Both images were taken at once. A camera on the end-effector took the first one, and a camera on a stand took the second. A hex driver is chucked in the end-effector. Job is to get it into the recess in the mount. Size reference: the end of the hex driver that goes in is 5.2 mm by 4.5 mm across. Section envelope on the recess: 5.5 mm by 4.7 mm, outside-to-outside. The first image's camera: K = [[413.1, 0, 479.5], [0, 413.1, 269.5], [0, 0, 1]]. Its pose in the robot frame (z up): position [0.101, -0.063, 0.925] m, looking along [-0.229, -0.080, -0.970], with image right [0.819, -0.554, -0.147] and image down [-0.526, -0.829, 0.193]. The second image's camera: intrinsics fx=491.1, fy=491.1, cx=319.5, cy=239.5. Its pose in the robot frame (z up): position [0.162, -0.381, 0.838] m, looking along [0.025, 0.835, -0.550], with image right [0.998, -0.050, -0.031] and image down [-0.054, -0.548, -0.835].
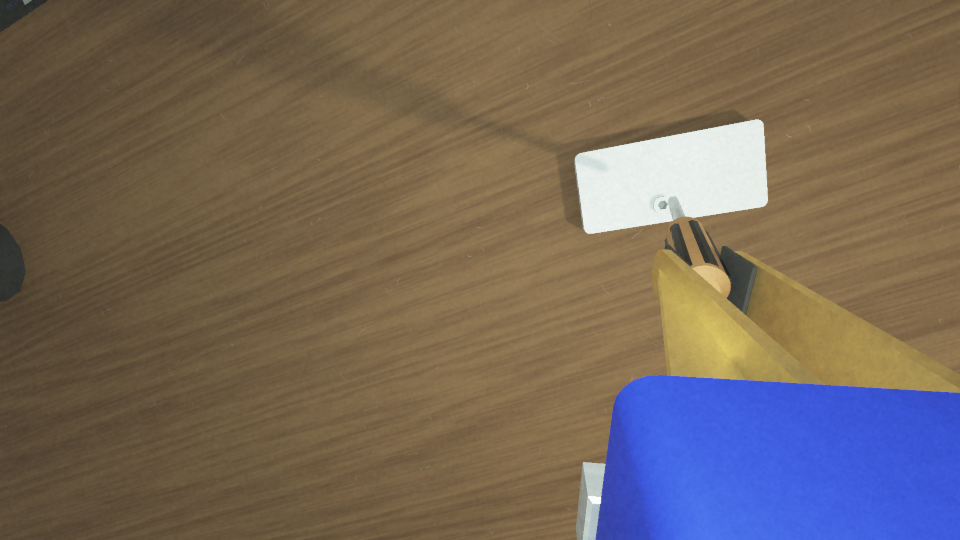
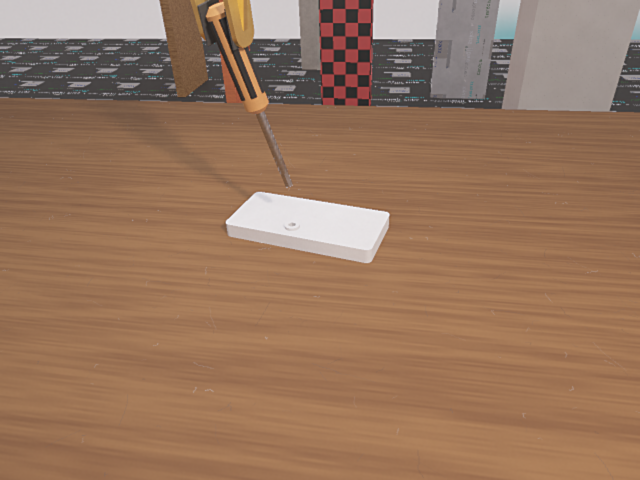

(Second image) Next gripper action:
Swing the hex driver's back end 16 deg to the right and 4 deg away from the viewer, pivoting on its leading end. Move the hex driver 4 mm toward the viewer. Then guide it straight in.

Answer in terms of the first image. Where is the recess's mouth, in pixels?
(662, 205)

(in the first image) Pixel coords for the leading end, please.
(672, 200)

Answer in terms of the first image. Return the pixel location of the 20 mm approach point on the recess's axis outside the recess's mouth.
(673, 206)

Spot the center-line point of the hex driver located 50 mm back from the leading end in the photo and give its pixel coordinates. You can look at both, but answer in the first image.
(683, 229)

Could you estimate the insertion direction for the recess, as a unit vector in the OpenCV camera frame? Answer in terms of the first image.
[0.15, -0.19, 0.97]

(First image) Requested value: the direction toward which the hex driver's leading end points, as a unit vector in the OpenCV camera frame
[0.32, -0.38, 0.87]

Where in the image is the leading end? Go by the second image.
(289, 185)

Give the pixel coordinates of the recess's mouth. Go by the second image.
(292, 224)

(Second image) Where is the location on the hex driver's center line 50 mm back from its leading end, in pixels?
(259, 113)

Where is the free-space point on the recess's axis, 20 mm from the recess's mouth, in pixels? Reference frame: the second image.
(290, 197)

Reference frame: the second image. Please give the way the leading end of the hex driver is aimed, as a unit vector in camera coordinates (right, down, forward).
[0.29, 0.75, 0.59]

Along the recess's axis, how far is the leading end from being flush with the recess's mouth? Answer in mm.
26 mm

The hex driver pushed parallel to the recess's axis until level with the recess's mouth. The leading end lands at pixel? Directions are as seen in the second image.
(291, 221)

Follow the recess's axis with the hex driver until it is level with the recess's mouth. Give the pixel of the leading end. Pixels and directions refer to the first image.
(658, 199)
